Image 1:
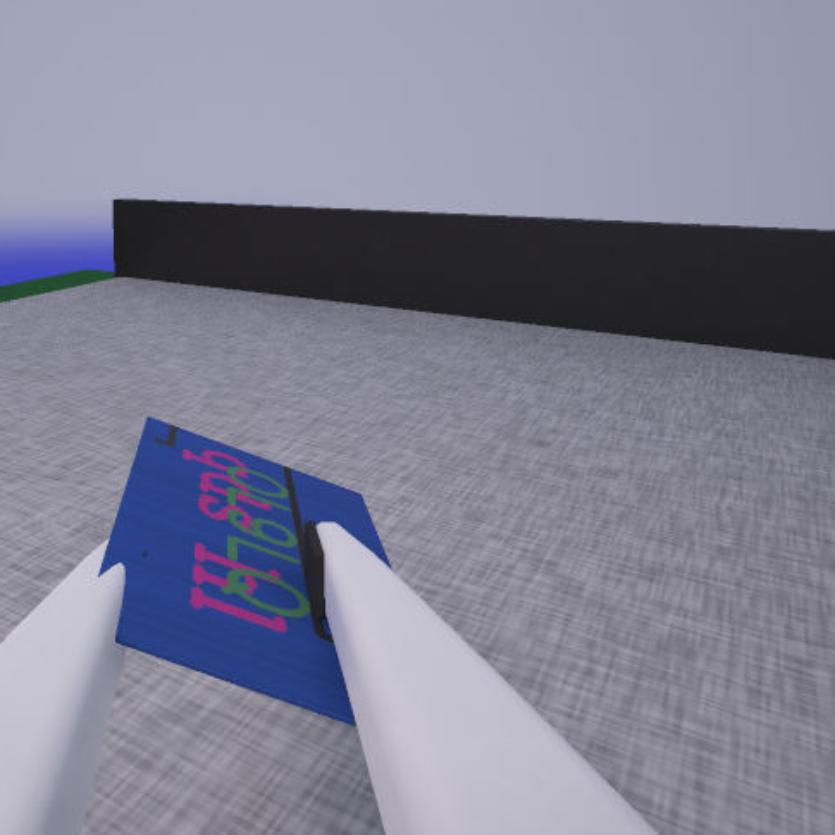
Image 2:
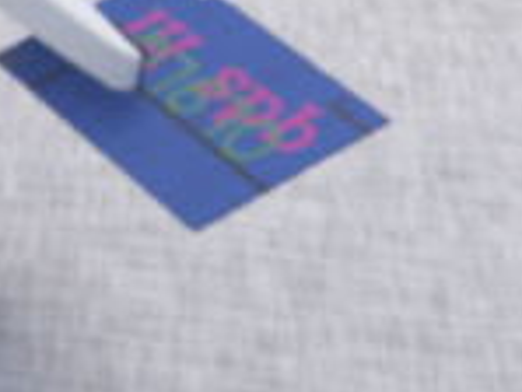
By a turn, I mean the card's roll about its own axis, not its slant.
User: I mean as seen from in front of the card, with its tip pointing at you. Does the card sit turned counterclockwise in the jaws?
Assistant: Yes
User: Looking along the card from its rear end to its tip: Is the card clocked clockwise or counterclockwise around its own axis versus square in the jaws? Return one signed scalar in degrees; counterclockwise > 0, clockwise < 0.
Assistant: -21.3
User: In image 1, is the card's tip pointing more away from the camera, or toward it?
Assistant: Away
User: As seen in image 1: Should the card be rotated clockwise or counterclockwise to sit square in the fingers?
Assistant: Counterclockwise
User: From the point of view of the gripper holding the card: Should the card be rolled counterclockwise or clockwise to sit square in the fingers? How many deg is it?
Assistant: Counterclockwise, 21.3 degrees
